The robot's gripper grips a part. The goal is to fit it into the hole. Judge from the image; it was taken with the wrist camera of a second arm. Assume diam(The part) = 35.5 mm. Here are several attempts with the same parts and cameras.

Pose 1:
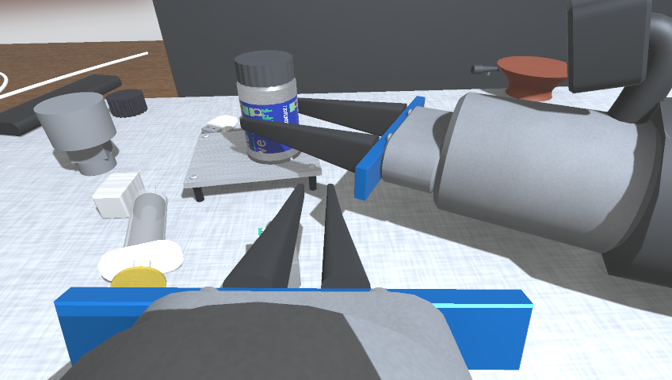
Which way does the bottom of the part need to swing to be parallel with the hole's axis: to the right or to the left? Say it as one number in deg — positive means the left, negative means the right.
0
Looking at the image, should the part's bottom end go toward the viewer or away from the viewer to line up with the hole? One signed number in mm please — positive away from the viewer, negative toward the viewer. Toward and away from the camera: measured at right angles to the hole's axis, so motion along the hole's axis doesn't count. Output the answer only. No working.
0.0
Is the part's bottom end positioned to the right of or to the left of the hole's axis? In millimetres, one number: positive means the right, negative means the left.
0.0
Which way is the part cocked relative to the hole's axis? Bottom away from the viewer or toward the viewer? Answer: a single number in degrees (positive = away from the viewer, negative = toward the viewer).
0
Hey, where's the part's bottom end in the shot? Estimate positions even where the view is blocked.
[274, 150]
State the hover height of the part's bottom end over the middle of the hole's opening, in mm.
0.2

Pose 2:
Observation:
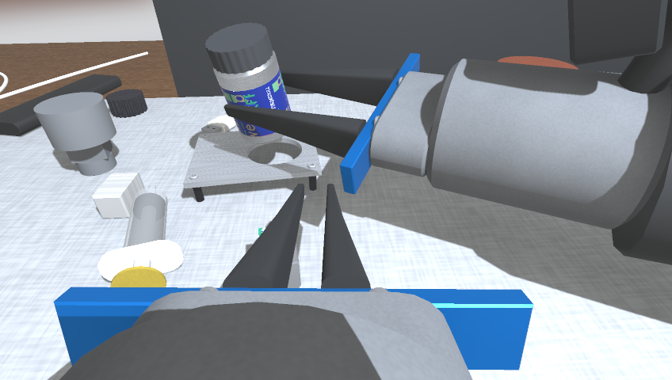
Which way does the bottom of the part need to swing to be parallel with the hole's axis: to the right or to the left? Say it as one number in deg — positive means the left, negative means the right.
10
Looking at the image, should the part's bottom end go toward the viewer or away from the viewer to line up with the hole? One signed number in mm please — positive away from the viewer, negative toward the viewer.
-2.0
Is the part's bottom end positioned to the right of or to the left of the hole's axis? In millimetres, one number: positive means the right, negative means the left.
-2.9
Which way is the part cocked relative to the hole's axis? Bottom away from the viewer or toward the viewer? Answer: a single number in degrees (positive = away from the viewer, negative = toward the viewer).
11
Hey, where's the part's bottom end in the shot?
[267, 127]
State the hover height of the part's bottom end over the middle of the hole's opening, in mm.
16.1

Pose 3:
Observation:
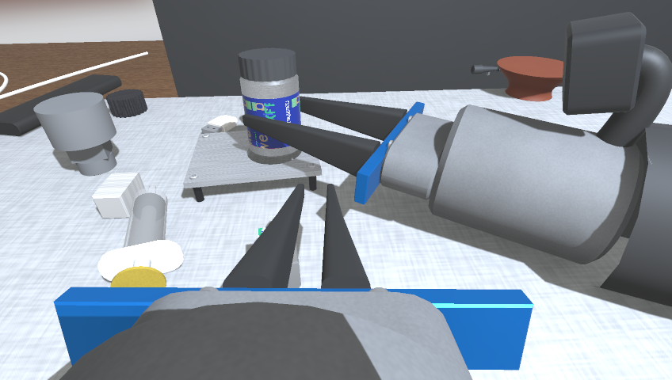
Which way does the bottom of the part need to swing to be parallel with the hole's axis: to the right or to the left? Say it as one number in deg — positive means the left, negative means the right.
-1
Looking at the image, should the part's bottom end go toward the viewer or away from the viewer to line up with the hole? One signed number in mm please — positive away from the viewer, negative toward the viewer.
-2.6
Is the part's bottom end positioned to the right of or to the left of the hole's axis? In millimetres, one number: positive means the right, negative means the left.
1.3
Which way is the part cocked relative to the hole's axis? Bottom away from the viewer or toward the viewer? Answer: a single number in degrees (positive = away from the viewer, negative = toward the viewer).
-3
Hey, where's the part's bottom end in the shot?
[276, 147]
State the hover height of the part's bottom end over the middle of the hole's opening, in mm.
0.9

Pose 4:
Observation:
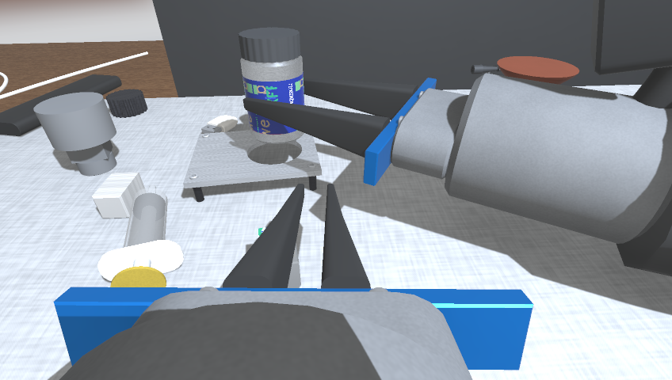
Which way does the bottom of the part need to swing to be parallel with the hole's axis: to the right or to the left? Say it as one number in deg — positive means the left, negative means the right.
-1
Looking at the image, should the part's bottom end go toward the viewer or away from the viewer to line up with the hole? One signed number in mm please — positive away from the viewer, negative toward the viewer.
2.7
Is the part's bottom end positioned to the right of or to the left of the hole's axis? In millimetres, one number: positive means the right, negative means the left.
3.8
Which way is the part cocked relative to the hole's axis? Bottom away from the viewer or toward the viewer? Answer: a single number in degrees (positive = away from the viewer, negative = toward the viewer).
-1
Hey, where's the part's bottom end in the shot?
[278, 133]
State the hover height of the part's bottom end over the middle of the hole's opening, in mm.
13.7

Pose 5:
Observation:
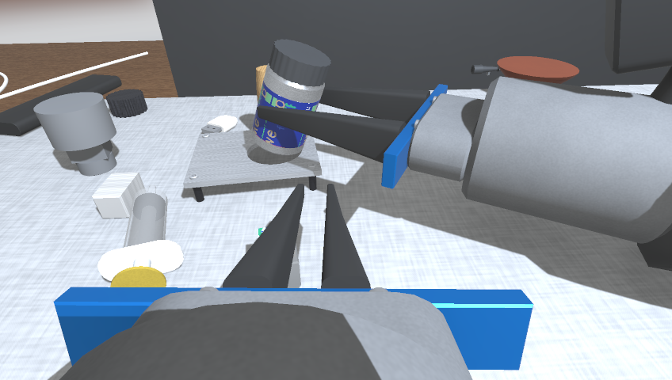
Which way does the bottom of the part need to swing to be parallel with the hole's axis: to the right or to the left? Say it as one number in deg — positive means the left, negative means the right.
-19
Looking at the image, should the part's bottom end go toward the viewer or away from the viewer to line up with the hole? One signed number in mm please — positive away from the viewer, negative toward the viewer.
1.5
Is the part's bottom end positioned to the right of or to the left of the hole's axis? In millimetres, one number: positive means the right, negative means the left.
2.3
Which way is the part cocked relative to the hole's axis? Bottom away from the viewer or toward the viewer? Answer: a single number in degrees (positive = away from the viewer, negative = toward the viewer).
7
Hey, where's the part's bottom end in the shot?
[277, 141]
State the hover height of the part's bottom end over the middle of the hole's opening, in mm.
7.5

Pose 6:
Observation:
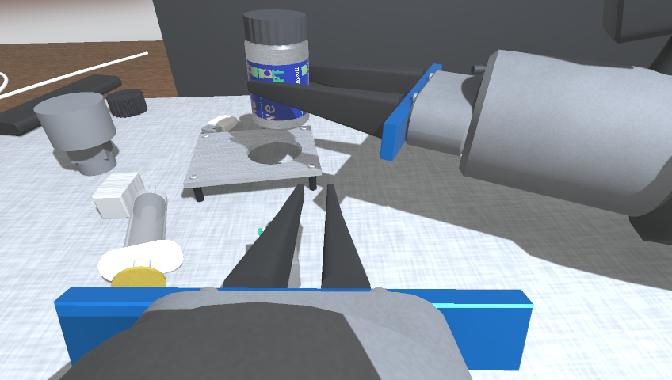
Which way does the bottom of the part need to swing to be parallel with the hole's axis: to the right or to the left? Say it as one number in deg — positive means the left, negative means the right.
-2
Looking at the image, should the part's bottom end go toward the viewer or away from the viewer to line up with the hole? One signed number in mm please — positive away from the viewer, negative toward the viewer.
3.0
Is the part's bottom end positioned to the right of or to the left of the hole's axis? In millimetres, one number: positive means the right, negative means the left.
6.6
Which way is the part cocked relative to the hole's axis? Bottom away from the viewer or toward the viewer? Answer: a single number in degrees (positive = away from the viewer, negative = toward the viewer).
0
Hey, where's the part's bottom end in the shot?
[281, 119]
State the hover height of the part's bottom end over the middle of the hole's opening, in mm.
23.2

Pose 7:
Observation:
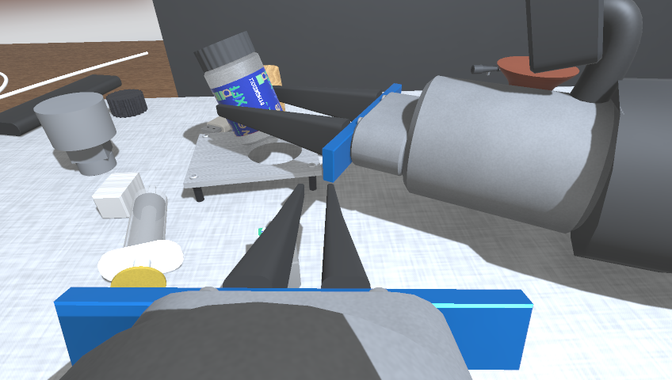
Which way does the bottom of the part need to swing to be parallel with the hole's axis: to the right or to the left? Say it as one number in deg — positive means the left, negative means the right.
18
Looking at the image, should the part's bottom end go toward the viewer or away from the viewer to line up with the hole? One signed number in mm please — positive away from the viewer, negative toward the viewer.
-4.1
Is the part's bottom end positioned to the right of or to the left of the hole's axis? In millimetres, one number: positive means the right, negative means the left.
-5.6
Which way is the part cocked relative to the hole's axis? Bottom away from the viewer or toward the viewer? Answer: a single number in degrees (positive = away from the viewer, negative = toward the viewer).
-11
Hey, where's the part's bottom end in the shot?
[264, 134]
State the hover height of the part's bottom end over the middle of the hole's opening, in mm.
10.9

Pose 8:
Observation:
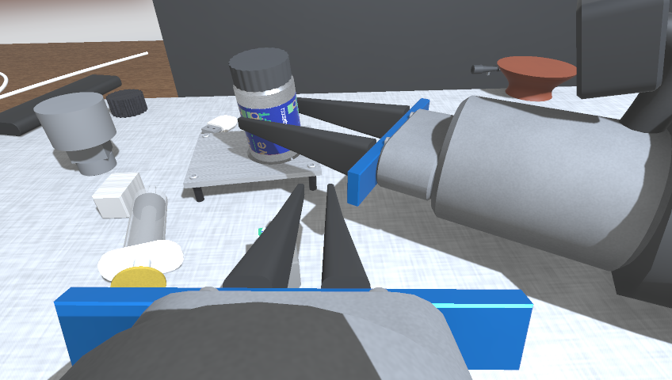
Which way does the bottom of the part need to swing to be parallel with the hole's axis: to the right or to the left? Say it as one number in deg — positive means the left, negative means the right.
4
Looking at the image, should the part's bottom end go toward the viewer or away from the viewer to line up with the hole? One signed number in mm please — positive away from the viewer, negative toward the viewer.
1.3
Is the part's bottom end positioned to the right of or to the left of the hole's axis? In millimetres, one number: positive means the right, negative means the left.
1.8
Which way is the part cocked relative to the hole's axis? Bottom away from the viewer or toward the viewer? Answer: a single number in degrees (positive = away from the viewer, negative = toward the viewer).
6
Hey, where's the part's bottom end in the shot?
[277, 148]
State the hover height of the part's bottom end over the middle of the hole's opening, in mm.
2.1
